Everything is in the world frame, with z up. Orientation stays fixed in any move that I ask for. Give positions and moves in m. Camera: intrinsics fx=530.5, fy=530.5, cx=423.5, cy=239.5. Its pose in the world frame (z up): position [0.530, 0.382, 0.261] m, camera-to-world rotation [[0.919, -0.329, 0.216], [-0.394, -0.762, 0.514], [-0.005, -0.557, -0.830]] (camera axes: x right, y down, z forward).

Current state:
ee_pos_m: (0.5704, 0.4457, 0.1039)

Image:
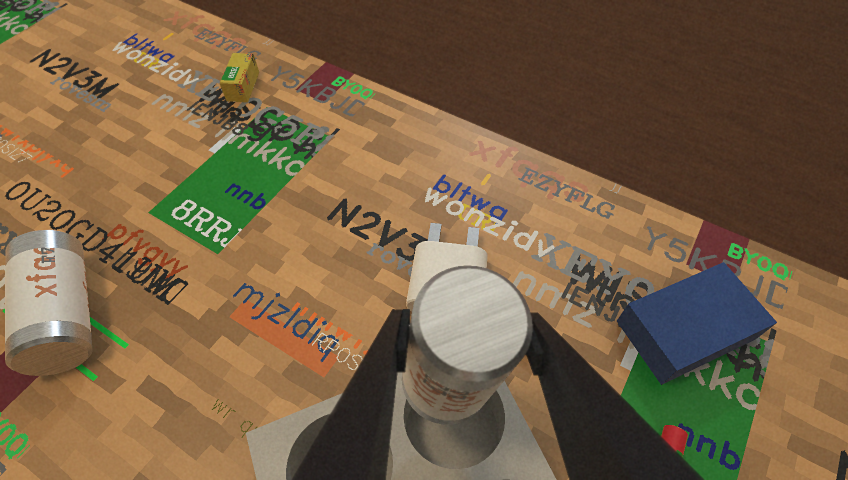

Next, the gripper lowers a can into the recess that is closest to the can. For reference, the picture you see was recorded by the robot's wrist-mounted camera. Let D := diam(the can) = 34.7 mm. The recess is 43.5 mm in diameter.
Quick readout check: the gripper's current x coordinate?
0.5704
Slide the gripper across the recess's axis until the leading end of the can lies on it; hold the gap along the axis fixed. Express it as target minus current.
(0.0015, -0.0079, 0.0000)
